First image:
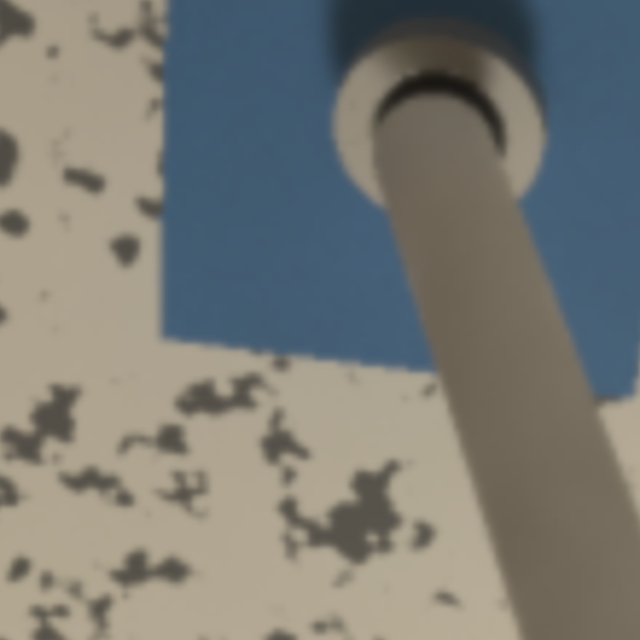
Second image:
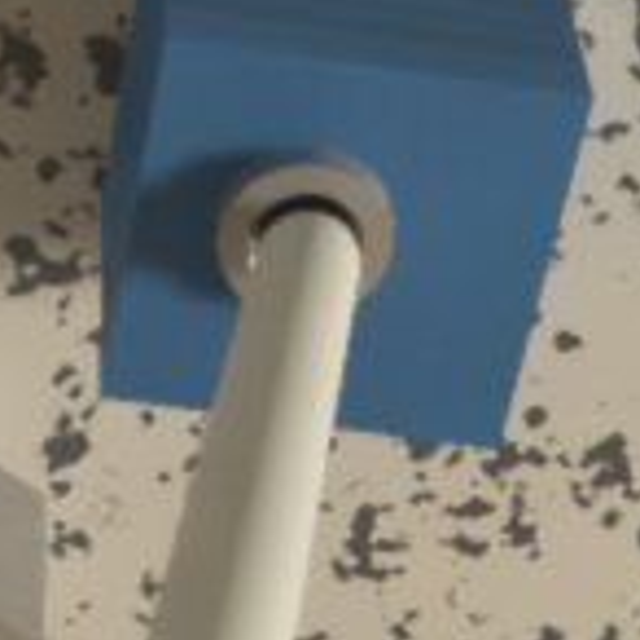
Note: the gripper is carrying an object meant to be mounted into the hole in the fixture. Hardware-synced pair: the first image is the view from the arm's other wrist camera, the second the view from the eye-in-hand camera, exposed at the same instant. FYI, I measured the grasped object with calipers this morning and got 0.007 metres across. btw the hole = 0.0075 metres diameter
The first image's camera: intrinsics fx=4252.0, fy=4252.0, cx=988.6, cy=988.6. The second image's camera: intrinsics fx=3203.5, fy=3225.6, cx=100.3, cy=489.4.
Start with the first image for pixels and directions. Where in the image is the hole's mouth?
[438, 133]
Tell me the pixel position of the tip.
[433, 154]
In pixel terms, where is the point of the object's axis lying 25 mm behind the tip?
[488, 312]
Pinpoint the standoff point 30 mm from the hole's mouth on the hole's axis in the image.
[369, 397]
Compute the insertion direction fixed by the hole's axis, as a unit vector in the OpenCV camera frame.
[0.02, -0.62, 0.79]
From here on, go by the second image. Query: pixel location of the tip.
[308, 262]
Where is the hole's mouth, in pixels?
[305, 243]
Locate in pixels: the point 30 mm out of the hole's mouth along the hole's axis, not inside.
[331, 495]
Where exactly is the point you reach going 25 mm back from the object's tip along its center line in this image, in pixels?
[281, 378]
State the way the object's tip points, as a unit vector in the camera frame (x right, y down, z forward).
[0.13, -0.35, 0.93]
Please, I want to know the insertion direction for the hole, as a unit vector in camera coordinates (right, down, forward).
[0.00, -0.57, 0.82]
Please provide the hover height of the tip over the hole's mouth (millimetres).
3
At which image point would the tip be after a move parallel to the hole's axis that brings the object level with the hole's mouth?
[306, 243]
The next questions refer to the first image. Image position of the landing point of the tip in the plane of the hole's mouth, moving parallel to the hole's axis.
[438, 134]
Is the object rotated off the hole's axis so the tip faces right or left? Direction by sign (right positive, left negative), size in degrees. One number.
-11
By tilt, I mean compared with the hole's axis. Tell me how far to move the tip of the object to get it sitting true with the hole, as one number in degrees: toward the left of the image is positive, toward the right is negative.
-11°
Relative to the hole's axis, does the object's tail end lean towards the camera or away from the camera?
towards
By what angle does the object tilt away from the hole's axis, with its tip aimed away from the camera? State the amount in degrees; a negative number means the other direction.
12
